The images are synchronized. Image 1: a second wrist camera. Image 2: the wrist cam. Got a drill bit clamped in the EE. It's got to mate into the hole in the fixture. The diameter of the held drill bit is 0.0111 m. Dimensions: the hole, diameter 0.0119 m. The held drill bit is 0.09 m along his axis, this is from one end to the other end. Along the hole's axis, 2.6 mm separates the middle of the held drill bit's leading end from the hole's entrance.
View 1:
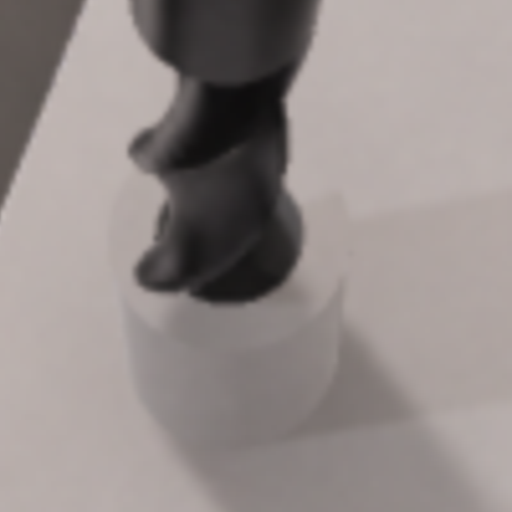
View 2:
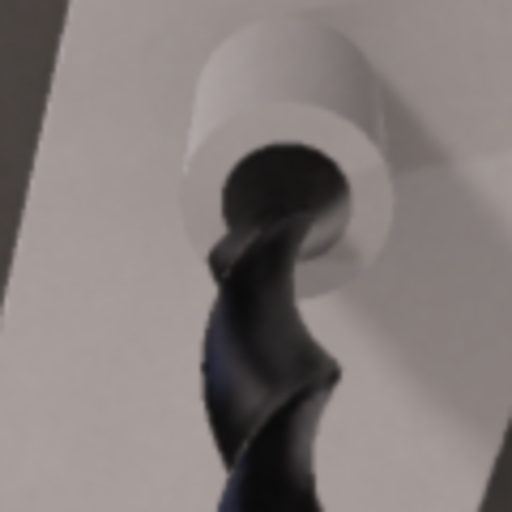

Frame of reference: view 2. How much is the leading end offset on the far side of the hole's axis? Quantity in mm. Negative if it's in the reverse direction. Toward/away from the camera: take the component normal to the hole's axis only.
2.5
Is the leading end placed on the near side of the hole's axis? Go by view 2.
No
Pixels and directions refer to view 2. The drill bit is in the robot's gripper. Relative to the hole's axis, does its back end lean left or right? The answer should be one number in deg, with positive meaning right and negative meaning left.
3
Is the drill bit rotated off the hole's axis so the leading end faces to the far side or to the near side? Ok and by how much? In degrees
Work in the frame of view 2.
Near side, 4°
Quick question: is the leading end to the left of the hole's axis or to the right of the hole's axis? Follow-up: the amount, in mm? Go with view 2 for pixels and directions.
Left, 2.2 mm
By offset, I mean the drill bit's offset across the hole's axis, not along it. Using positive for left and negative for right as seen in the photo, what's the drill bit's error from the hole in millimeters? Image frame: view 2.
+2.2 mm
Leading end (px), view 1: (198,249)
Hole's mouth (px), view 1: (229,234)
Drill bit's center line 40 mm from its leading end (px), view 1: (218,61)
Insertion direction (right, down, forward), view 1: [-0.08, 0.50, 0.86]
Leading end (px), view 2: (261,239)
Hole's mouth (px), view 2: (286,204)
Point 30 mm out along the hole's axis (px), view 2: (284,353)
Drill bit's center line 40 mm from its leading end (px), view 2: (281,498)
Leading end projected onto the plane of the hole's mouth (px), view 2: (261,228)
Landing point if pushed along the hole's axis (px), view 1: (199,261)
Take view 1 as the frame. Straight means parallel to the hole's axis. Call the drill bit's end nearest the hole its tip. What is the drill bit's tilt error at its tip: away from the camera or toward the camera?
The tip is off by 4° away from the camera.
